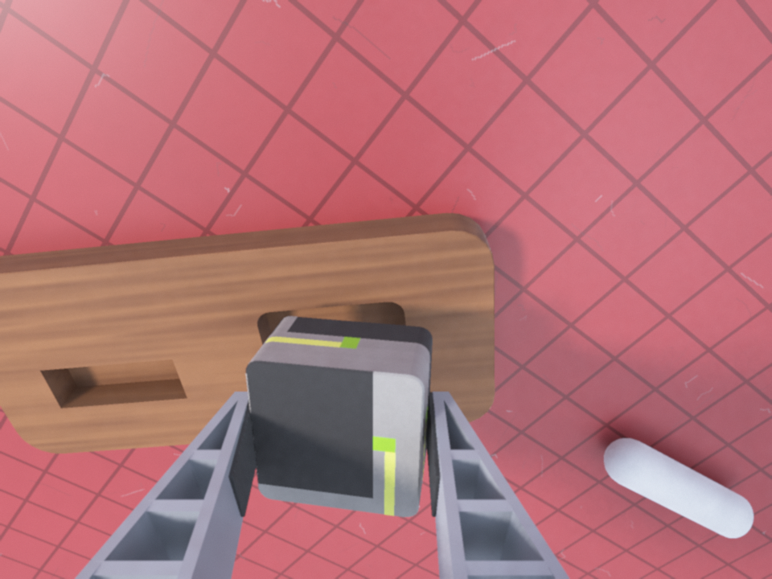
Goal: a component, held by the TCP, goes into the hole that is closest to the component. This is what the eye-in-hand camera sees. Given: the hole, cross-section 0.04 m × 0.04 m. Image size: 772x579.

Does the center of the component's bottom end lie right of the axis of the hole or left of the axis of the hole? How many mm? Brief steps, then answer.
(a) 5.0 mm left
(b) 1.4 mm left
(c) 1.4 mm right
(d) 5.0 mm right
Leading end at (355, 387), hole at (339, 366)
Gap along the axis ≈ 13.8 mm
Pushed straight in, it lands at (358, 354)
Its miss has a component of 17.8 px right
Scale that way ≈ 3.56 px/mm
Offset = 17.8 / 3.56 = 5.0 mm
So: d
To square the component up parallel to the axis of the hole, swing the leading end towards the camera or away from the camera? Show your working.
Leading end at (355, 387)
20 mm back along its center line: (336, 437)
If it were straight, that would be at (351, 446)
The difference has a component of 6.7 px towards the camera
At about 3.21 px/mm, that's 6.7 / 3.21 = 2.1 mm
Its rear end leans asin(2.1 / 20) = 6° that way, so its leading end points away from the camera
So: towards
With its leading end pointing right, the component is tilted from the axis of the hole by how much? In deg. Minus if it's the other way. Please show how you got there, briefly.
Leading end at (355, 387)
20 mm back along its center line: (336, 437)
If it were straight, that would be at (351, 446)
The difference has a component of 15.1 px left
At about 4.49 px/mm, that's 15.1 / 4.49 = 3.4 mm
Its rear end leans asin(3.4 / 20) = 10° that way, so its leading end points right
So: 10
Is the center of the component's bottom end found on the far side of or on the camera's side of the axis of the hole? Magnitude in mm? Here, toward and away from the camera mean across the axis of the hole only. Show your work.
Leading end at (355, 387), hole at (339, 366)
Gap along the axis ≈ 13.8 mm
Pushed straight in, it lands at (358, 354)
Its miss has a component of 14.0 px towards the camera
Scale that way ≈ 2.82 px/mm
Offset = 14.0 / 2.82 = 5.0 mm
So: camera's side, 5.0 mm
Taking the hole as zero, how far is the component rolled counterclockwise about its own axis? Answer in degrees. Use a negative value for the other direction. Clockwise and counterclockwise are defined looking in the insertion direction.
-6
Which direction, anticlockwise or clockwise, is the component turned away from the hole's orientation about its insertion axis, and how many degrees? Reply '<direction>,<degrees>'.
clockwise,6
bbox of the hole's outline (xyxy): [253, 300, 415, 423]
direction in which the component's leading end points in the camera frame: [0.16, -0.39, 0.91]
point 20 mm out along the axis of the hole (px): (332, 416)
